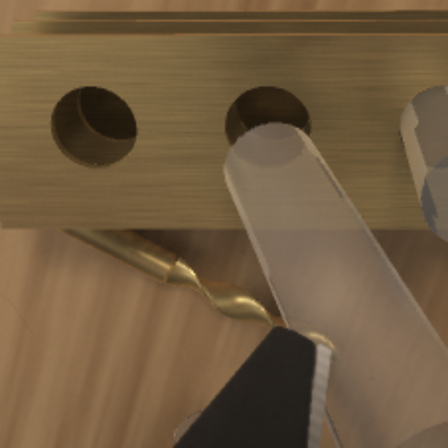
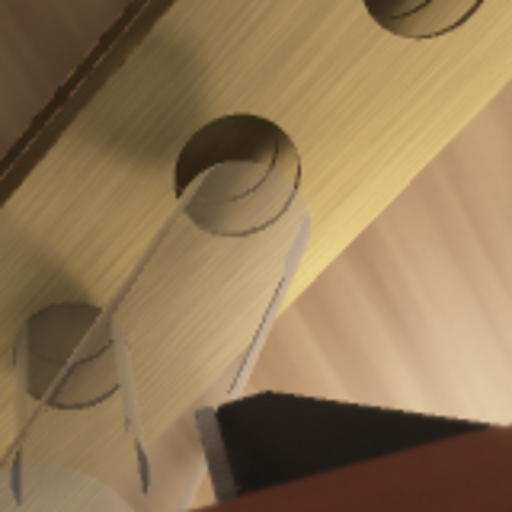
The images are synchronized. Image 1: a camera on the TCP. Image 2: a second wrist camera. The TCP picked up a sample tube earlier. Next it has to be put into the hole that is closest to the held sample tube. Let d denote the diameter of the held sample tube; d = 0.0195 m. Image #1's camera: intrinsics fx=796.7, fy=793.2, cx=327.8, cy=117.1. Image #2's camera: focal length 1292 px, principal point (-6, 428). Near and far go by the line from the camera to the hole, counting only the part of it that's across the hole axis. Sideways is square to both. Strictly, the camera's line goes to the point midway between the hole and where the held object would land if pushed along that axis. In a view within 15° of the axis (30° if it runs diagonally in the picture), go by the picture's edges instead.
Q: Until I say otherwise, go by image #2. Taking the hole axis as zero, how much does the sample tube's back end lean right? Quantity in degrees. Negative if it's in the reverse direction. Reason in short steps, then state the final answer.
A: Tip at (244, 222)
50 mm back along its center line: (147, 394)
If it were straight, that would be at (311, 354)
The difference has a component of 165.3 px left
At about 9.0 px/mm, that's 165.3 / 9.0 = 18.4 mm
Its back end leans asin(18.4 / 50) = 22° that way, so its tip points right
=> -22
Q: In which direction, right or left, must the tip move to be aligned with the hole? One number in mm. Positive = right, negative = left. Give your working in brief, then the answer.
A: Tip at (244, 222), hole at (236, 176)
Gap along the axis ≈ 21.9 mm
Pushed straight in, it lands at (224, 182)
Its miss has a component of 14.1 px left
Scale that way ≈ 6.45 px/mm
Offset = 14.1 / 6.45 = 2.2 mm
=> 2.2
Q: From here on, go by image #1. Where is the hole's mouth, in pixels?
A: (268, 127)
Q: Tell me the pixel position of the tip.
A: (269, 162)
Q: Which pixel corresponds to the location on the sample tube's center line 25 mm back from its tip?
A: (305, 229)
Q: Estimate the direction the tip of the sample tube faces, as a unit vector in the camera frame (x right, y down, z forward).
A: [-0.32, -0.44, 0.84]
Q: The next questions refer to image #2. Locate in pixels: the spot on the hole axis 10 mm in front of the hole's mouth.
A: (246, 193)
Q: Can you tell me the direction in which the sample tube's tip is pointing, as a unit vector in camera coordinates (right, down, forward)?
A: [0.37, -0.52, 0.77]
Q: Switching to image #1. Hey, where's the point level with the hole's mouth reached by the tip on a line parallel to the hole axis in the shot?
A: (276, 131)
